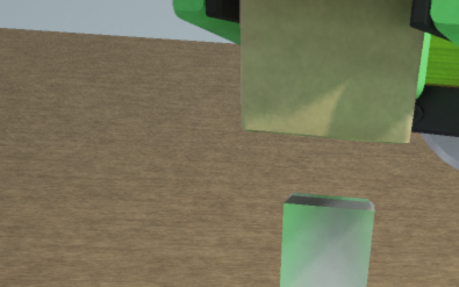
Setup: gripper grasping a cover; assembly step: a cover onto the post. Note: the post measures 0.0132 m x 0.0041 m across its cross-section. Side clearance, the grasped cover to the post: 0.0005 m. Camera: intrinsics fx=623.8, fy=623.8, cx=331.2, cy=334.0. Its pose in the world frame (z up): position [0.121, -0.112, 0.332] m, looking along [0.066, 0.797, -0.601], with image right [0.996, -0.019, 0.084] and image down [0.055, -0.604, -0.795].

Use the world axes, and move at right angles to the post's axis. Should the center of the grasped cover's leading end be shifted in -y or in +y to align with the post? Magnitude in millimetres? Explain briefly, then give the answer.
Move right ≈ 1.2 mm, along [1.00, -0.04, 0.01]
Move away from the camera ≈ 5.4 mm, along [0.05, 0.97, -0.22]
y: 1.2 × -0.04 + 5.4 × 0.97 = 5.2 mm
So: +y, 5.2 mm

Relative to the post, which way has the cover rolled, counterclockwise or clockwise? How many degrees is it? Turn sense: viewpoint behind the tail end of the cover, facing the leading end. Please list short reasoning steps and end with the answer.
Across its leading end, its midline runs from [247, 118] to [407, 132]
Matched to the post, that would run from [247, 118] to [407, 132]
So it's rolled about 0°
So: 0°

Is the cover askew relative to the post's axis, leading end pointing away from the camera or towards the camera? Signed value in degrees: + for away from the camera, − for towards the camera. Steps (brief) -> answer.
If it were straight, the cover would be seen about 84° from end-on
It's seen about 75° from end-on
Its tail end leans 84 - 75 = 9° towards the camera, so its leading end points away from the camera
So: +9

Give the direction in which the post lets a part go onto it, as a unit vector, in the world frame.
[0.00, -0.22, -0.98]

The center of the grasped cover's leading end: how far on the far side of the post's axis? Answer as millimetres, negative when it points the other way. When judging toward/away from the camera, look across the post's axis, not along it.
-5.4

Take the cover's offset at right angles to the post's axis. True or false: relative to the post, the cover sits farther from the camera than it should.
False

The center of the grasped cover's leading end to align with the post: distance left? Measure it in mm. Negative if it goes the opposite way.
-1.2

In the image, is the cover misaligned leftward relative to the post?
Yes

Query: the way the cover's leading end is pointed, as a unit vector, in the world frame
[0.01, -0.06, -1.00]

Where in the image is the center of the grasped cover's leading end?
[327, 125]

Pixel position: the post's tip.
[330, 197]

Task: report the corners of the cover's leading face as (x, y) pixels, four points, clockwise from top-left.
[254, 107], [404, 120], [409, 146], [239, 131]

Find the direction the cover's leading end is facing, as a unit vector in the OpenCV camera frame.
[-0.07, 0.83, 0.55]

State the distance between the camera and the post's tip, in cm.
9.4 cm

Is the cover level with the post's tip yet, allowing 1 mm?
No

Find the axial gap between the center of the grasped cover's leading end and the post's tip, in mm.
10.6 mm

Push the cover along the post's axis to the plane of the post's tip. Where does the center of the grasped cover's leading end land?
[321, 204]
